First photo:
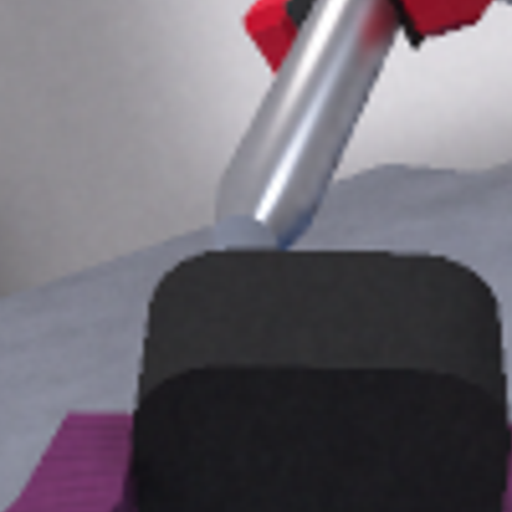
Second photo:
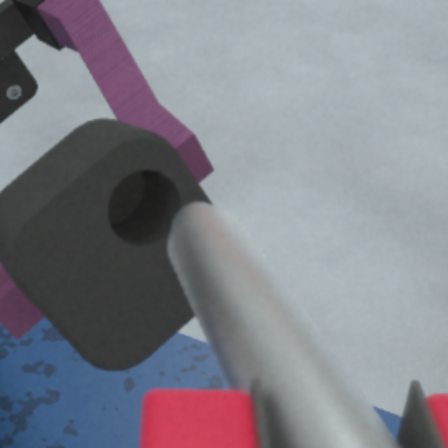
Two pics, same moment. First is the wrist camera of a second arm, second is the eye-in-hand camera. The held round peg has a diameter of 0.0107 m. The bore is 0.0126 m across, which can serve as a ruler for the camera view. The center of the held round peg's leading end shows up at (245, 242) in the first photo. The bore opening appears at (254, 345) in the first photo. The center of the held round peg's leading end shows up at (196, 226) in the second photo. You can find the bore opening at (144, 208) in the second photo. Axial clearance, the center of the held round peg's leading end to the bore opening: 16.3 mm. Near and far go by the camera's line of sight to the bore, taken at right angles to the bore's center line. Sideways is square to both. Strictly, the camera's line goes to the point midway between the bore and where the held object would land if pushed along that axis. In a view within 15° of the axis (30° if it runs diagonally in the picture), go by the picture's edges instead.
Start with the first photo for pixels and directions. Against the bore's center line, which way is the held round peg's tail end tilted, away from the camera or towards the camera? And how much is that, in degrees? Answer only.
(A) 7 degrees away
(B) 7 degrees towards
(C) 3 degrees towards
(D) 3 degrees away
C

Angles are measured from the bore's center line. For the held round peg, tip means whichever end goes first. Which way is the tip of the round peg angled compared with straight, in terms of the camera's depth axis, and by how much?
Away from the camera, 3°

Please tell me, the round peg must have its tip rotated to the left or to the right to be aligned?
To the right.

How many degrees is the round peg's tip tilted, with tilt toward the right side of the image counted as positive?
-14°
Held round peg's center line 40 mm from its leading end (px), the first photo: (346, 40)
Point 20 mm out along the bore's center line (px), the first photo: (262, 223)
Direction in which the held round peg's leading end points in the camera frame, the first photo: [-0.28, 0.70, -0.66]
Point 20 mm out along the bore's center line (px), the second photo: (200, 241)
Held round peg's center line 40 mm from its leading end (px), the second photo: (288, 385)
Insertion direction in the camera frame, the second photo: [-0.43, -0.36, 0.83]
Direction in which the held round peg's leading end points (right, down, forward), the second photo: [-0.21, -0.50, 0.84]
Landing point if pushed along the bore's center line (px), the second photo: (151, 200)
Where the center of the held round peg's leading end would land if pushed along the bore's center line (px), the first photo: (237, 343)

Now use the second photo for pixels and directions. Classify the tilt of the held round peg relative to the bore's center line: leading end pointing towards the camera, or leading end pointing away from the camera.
Away

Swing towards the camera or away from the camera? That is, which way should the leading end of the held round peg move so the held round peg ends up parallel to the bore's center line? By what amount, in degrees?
Towards, 7 degrees
